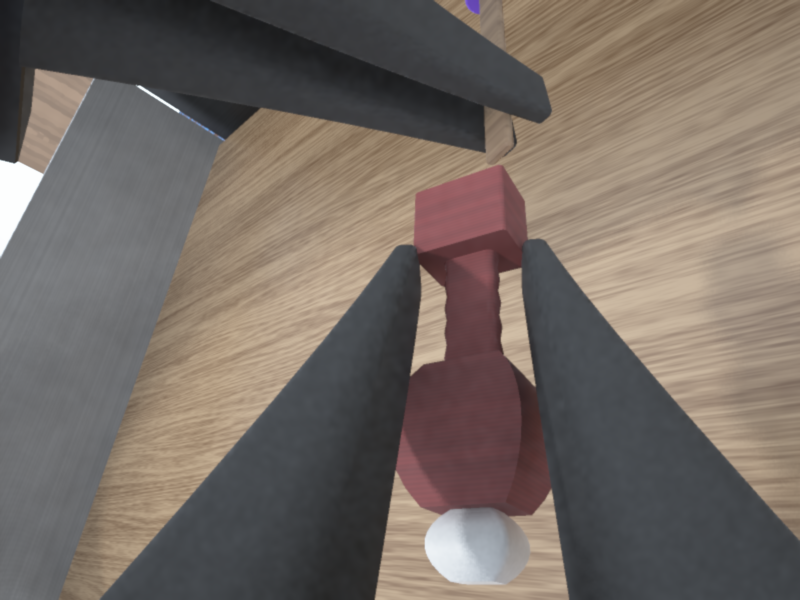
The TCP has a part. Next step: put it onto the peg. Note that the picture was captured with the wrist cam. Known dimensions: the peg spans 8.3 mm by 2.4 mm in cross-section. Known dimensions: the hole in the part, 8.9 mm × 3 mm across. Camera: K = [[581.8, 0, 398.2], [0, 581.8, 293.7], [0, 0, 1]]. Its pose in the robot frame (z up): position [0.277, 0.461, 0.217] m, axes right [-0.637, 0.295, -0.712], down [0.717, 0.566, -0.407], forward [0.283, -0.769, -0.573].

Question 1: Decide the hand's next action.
Turn the part 28 degrees counterclockwise, as seen from its tail end. Shift the part 6.8 mm right and 2.9 mm away from the camera. Then push it straight on.
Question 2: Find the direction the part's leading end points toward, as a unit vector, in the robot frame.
[-0.51, -0.86, 0.04]
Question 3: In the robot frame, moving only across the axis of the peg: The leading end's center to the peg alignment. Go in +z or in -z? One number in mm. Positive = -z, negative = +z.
6.4
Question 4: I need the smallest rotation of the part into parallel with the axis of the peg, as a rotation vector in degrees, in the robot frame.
[1, 0, 1]
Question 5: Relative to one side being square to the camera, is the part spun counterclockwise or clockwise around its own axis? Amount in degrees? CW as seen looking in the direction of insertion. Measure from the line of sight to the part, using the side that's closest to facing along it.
24 degrees counterclockwise
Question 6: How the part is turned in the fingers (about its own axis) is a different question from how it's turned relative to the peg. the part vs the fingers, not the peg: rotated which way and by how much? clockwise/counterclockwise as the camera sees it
counterclockwise, 23°
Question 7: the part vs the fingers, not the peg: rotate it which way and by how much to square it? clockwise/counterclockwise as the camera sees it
clockwise, 23°
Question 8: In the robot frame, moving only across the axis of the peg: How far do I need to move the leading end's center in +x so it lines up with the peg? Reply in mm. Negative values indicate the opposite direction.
-3.3
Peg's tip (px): (499, 155)
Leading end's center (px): (470, 197)
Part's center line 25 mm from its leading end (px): (472, 301)
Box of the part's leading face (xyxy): [413, 162, 526, 227]
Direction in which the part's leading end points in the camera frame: [0.04, -0.87, 0.50]
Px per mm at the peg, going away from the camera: 3.2
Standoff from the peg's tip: 14.2 mm
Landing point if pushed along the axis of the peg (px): (468, 148)
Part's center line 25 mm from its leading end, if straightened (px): (472, 299)
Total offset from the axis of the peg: 7.4 mm
